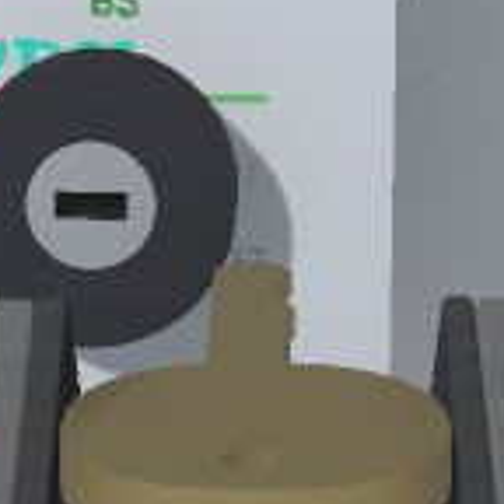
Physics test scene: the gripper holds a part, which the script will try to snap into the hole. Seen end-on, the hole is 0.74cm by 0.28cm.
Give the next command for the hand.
Tilt the part's rear end 2 degrees toward the bottom of the picture, pivoting on its tip. Move the part 16 mm left and 1 mm toward the top of the picture. Then push it straight in.
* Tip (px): (254, 274)
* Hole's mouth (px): (90, 205)
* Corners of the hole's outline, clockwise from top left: (53, 191), (128, 192), (128, 219), (53, 219)
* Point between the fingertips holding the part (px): (255, 371)
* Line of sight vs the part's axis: 14 degrees
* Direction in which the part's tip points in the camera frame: [0.00, -0.05, 1.00]
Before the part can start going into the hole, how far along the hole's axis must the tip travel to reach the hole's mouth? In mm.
Unclear from nearly end-on: probably 15 to 33 mm. A side view would help.
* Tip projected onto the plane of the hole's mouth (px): (255, 214)
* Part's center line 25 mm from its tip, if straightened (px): (254, 370)
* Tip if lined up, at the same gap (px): (66, 264)
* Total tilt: 2 degrees
